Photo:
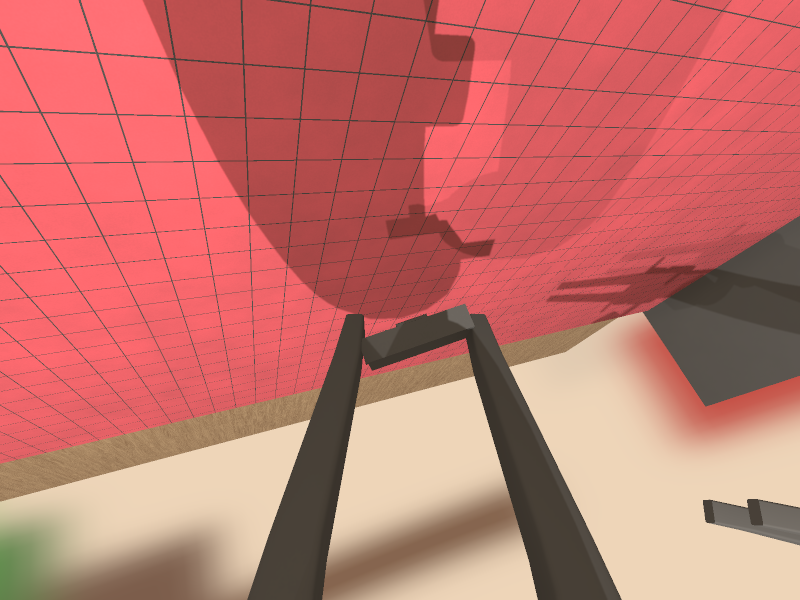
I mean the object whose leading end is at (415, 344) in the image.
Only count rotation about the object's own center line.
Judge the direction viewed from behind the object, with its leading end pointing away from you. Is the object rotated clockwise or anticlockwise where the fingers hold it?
Anticlockwise
